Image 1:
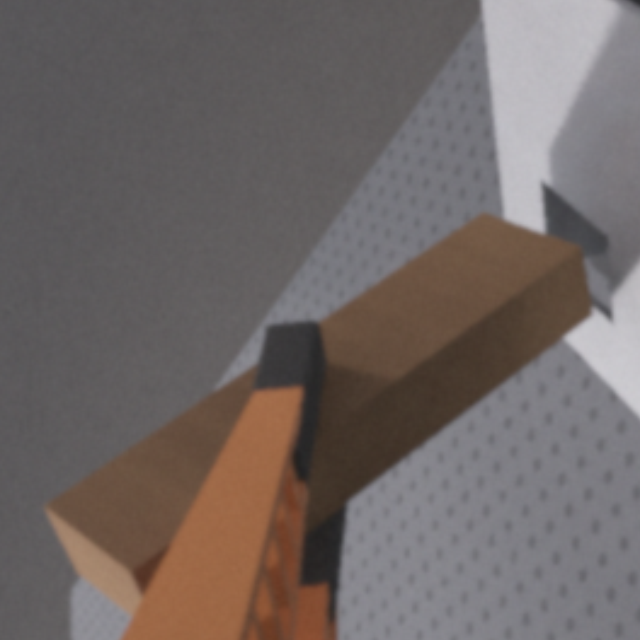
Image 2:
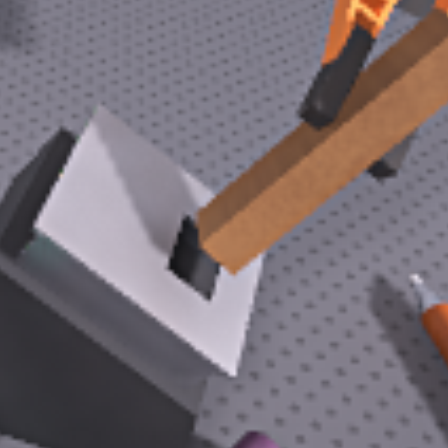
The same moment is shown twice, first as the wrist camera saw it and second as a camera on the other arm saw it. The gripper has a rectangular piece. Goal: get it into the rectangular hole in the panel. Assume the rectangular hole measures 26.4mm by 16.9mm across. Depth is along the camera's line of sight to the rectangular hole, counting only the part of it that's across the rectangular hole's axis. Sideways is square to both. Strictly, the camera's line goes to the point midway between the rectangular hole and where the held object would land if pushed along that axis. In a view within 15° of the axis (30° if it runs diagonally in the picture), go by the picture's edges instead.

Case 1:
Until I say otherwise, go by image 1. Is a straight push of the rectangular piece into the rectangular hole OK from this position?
Not yet. Swing the rectangular piece's back end 16 degrees up in the image and 15 degrees away from the camera, pivoting on its tip. Then slide it straight in.
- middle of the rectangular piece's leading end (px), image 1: [537, 262]
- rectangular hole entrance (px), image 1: [576, 250]
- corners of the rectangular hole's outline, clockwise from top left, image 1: [540, 178], [608, 237], [614, 326], [547, 262]
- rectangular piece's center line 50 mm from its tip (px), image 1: [314, 421]
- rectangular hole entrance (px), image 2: [197, 256]
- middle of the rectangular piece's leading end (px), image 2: [213, 243]
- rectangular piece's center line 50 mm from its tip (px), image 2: [348, 131]
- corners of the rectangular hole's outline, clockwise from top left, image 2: [185, 213], [226, 245], [210, 302], [166, 268]
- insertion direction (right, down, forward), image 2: [-0.51, 0.53, 0.68]
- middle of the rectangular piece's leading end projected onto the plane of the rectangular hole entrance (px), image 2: [197, 256]
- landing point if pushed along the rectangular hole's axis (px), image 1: [576, 251]
